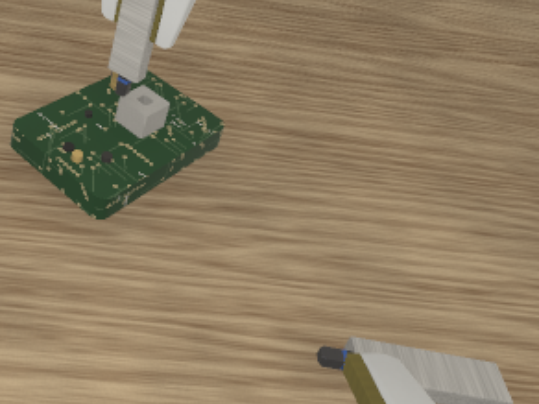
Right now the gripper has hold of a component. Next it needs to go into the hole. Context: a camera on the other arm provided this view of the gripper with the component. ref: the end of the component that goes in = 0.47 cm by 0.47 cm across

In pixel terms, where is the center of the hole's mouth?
x=145, y=100
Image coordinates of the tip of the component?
x=121, y=93
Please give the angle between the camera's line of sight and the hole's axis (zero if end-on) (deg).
55°
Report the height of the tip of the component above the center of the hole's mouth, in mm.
2 mm
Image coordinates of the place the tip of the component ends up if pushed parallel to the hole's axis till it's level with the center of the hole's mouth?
x=120, y=98
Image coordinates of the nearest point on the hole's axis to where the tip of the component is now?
x=146, y=95
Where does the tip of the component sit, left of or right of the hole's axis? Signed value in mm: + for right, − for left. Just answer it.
-10
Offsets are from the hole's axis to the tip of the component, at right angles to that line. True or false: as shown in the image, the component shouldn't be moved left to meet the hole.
True
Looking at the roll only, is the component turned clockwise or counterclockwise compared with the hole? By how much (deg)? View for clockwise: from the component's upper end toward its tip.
Unclear from this view: probably between 28° clockwise and 35° counterclockwise. I'd look again from closer, or from another side.
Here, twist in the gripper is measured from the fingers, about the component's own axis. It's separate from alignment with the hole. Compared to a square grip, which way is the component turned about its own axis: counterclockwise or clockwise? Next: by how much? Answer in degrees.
Can't tell exactly from this view: somewhere between 43° clockwise and 20° counterclockwise. A closer look or another angle would help.
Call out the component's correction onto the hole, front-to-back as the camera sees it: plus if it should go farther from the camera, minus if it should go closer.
+3 mm
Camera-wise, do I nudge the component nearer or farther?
farther
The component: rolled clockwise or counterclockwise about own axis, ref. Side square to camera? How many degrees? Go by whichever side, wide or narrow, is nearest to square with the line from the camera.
Unclear from this view: probably between 76° clockwise and 13° clockwise. A closer look or another angle would help.
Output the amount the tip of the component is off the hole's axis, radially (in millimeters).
10 mm
